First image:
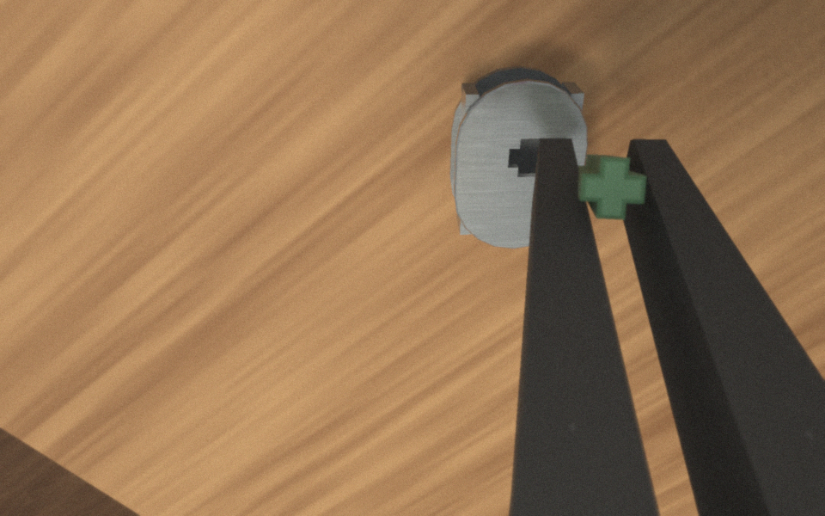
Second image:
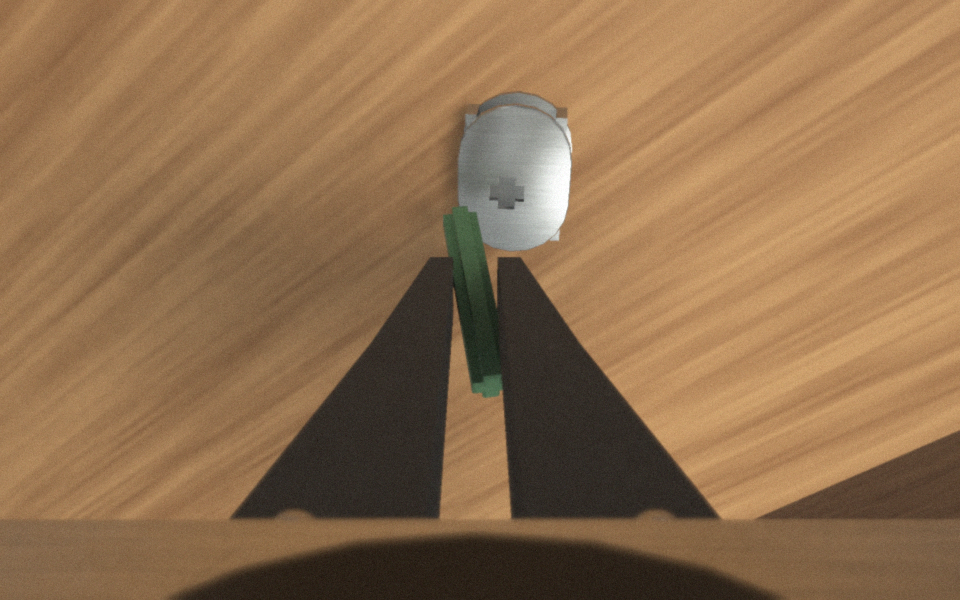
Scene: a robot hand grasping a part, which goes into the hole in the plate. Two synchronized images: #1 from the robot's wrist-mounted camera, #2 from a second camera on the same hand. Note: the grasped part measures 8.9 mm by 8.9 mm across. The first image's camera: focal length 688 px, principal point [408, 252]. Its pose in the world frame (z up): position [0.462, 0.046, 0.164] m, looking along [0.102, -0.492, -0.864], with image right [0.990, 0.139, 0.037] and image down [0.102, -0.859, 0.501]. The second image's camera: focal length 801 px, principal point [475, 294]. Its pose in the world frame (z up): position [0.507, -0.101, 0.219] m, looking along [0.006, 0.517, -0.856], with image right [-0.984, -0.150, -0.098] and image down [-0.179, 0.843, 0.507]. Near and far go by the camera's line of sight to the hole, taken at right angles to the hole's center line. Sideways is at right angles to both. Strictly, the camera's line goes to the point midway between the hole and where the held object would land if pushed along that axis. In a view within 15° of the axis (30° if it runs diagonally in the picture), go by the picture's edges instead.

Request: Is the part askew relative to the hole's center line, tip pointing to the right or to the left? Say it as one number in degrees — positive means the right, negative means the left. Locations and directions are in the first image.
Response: 1
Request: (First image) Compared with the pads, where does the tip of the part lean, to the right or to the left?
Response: right
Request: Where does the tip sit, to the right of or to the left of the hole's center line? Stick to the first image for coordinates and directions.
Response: right
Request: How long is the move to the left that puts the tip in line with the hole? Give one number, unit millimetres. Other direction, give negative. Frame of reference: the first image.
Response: 10.6
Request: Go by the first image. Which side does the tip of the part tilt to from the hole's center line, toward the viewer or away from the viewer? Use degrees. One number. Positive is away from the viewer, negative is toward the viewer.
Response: 26
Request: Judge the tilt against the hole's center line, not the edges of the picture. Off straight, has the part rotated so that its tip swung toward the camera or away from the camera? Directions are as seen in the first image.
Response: Away from the camera
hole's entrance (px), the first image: [528, 158]
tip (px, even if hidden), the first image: [594, 175]
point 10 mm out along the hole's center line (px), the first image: [537, 175]
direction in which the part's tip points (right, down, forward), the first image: [0.21, -0.15, 0.97]
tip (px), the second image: [459, 216]
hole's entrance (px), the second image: [506, 193]
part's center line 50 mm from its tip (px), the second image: [489, 375]
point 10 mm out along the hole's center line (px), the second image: [504, 208]
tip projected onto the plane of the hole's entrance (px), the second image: [464, 195]
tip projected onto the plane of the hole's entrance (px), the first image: [578, 151]
